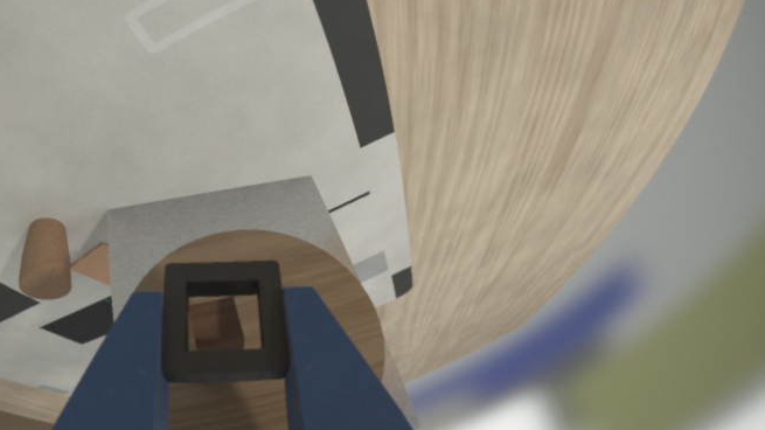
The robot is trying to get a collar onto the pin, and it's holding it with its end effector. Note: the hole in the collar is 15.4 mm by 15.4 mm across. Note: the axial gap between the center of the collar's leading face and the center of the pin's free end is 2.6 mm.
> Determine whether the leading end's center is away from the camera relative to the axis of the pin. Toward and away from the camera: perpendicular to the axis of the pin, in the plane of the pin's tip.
no

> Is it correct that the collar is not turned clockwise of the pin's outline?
No

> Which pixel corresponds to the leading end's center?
(224, 327)

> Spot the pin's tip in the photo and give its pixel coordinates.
(215, 321)

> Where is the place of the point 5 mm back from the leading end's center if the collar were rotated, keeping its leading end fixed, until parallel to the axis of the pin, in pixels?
(223, 318)
